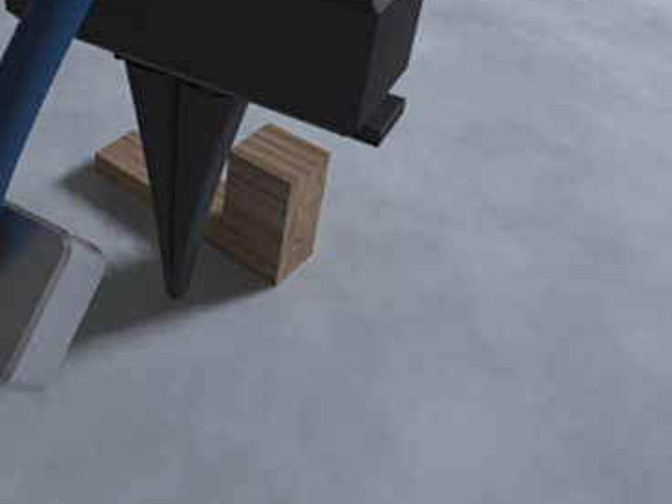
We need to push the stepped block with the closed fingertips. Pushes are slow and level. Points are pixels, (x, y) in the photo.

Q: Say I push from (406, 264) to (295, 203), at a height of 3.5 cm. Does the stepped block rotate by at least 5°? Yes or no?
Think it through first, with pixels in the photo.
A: In the photo, it goes mostly left.
The center of mass is at (232, 196). Projected to the push's height, it's at (235, 170).
The push's line passes through the center of mass.
Pushing left, through the center of mass, slides it with almost no turn.
Answer: No
